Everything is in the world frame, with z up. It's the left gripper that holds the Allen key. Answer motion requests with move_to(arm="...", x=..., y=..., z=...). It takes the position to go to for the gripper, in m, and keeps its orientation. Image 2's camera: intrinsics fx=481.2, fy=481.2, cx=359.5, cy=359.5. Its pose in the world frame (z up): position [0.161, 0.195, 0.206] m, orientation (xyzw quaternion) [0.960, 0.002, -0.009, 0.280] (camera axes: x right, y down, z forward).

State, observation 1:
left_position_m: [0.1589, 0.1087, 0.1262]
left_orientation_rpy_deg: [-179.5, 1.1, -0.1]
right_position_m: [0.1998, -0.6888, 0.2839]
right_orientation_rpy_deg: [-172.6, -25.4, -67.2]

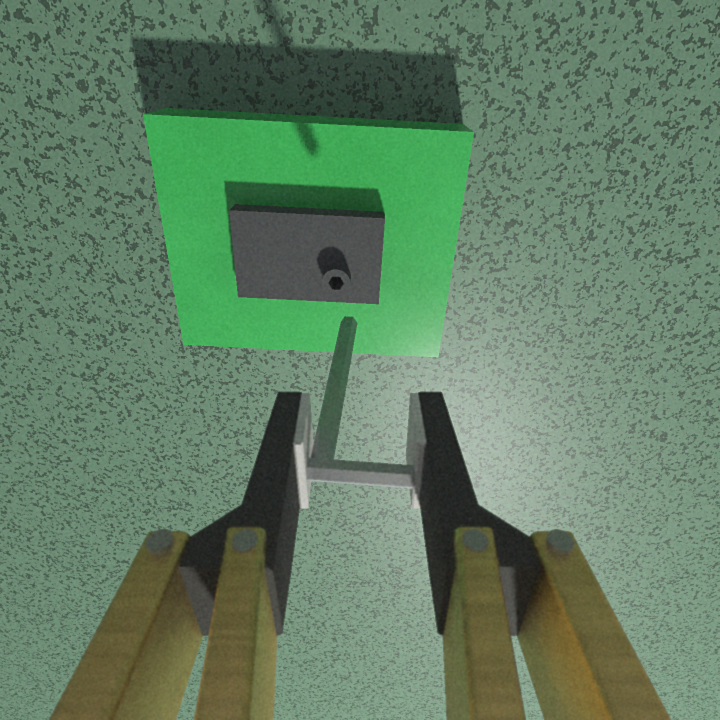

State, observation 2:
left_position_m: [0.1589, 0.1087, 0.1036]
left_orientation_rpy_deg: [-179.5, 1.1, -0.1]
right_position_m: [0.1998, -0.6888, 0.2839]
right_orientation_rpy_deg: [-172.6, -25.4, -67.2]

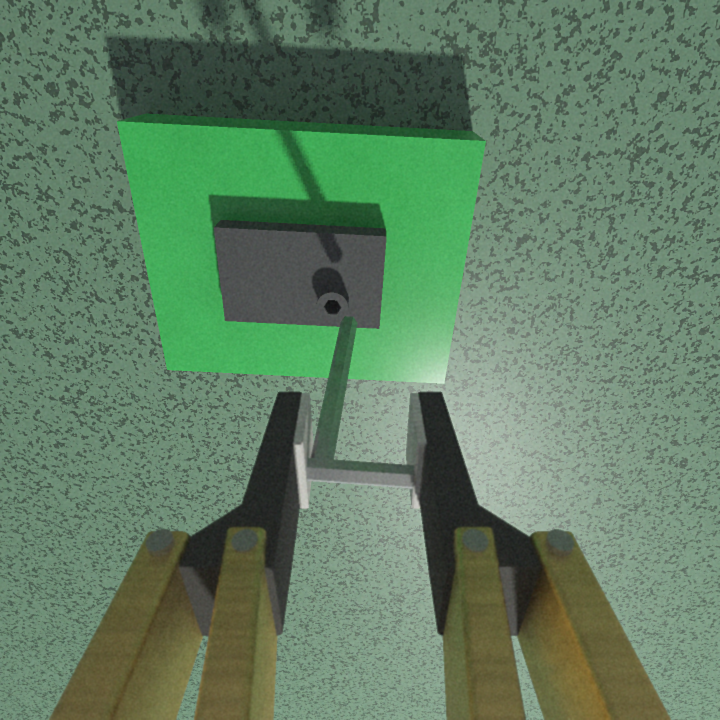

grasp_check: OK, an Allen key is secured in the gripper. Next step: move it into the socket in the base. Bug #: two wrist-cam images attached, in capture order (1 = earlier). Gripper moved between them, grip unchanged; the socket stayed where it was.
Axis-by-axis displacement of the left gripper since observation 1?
[0.0000, 0.0000, -0.0226]
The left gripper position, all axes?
[0.1589, 0.1087, 0.1036]
